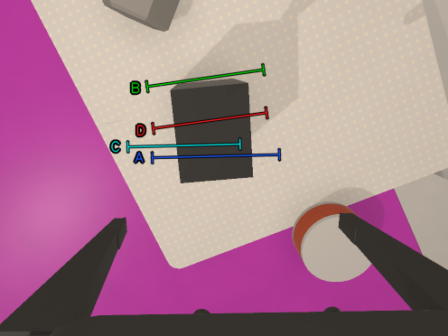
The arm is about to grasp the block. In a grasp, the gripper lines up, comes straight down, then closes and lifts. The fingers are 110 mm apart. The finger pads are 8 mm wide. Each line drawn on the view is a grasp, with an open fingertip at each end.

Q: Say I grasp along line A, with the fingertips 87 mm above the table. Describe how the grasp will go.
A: It's held firmly, and lifts cleanly.
